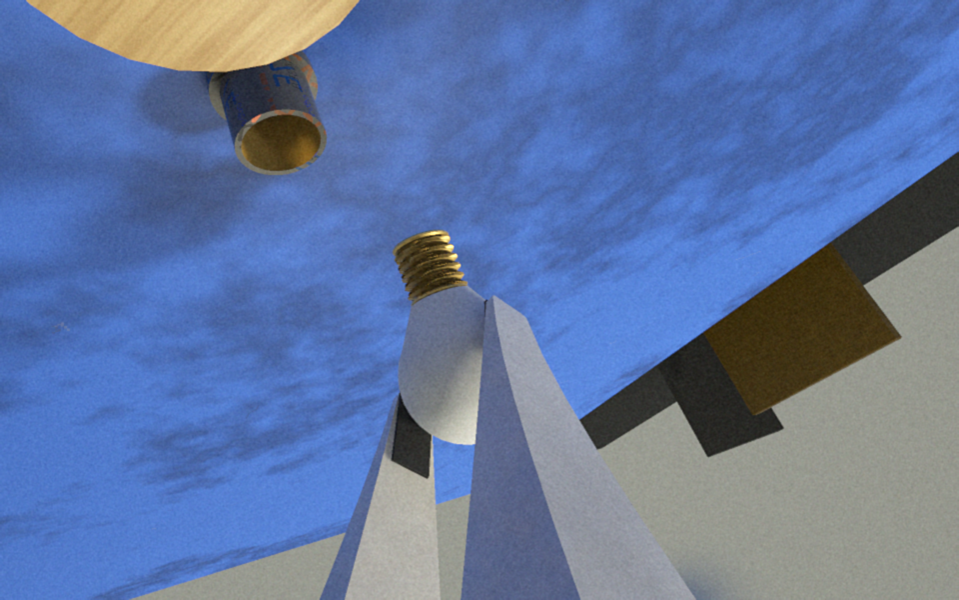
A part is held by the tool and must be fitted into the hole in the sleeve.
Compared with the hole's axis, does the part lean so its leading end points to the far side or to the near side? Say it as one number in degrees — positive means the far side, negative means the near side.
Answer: -14
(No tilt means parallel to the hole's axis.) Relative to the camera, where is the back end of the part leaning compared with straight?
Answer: Away from the camera
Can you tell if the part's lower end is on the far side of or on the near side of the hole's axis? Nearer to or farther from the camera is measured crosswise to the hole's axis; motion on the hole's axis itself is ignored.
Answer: far side
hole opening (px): [282, 144]
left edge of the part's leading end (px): [391, 251]
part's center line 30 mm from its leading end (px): [464, 365]
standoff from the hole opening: 16.9 mm
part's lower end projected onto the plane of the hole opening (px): [396, 185]
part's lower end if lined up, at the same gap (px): [303, 210]
